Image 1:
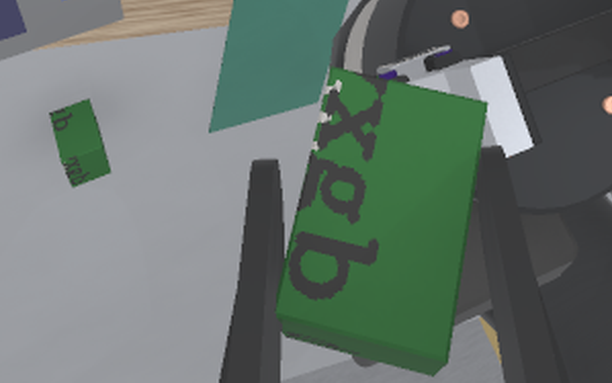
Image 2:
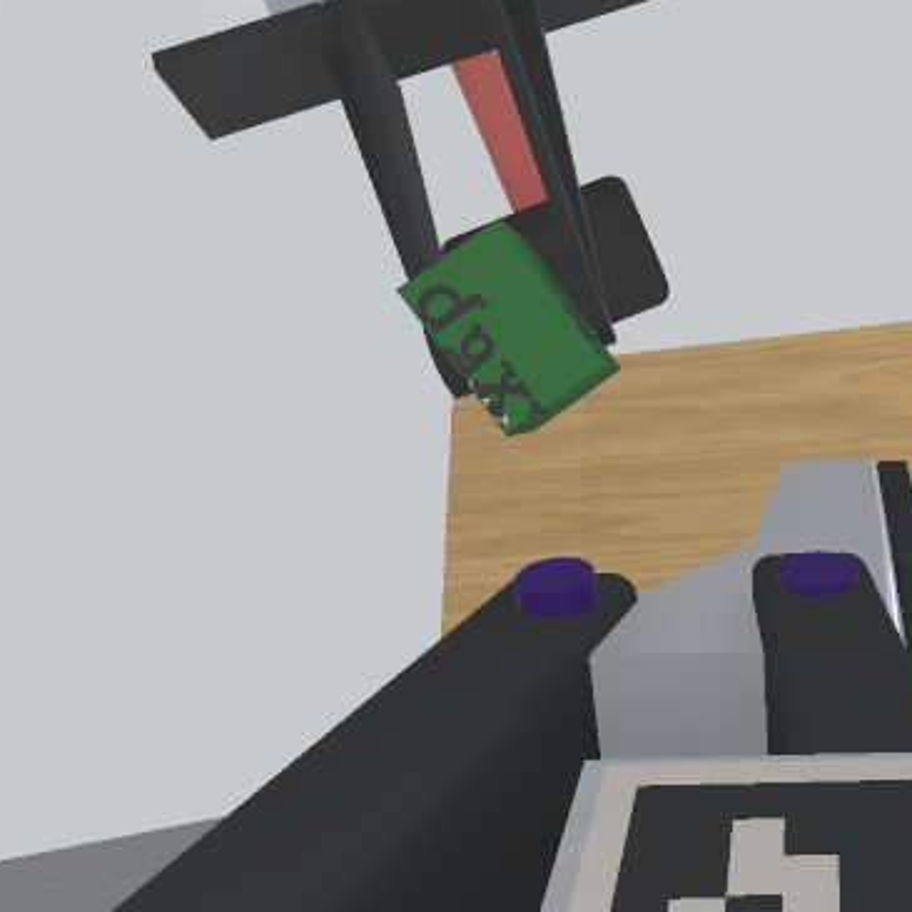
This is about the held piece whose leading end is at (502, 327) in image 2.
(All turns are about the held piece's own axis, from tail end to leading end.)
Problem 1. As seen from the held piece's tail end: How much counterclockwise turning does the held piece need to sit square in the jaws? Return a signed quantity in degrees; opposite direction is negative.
16
